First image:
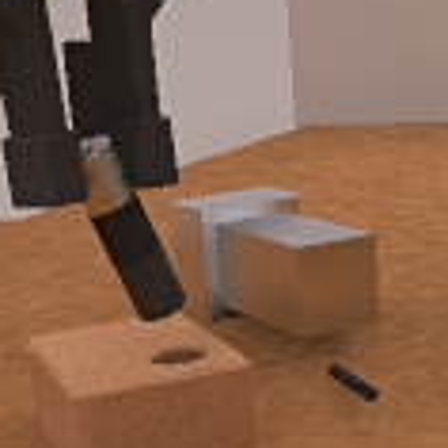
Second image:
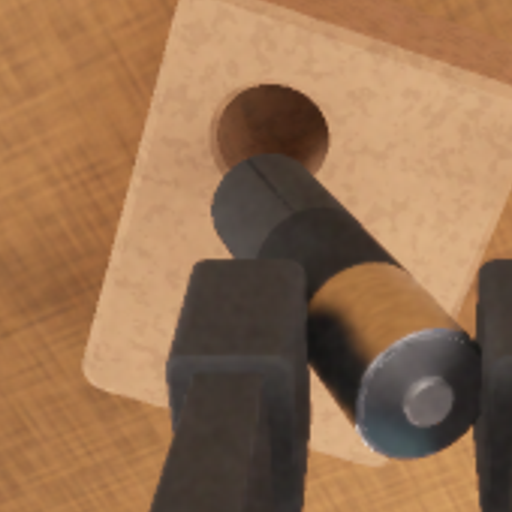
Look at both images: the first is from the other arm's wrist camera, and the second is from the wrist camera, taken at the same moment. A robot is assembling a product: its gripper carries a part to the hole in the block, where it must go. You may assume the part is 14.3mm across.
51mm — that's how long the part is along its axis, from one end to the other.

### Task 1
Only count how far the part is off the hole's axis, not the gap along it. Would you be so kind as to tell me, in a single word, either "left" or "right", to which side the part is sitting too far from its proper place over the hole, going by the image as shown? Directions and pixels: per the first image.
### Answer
left
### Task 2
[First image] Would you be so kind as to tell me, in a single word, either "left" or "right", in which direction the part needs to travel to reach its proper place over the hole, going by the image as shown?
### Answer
right
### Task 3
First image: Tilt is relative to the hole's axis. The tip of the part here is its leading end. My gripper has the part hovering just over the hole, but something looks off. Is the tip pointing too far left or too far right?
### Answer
Too far right.
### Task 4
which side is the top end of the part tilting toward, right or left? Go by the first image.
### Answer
left
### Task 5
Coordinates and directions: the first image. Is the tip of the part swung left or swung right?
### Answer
It's swung right.
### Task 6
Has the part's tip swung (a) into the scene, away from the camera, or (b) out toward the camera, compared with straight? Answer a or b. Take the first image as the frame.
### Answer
a
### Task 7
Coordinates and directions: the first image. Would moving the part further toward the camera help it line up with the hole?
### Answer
Yes
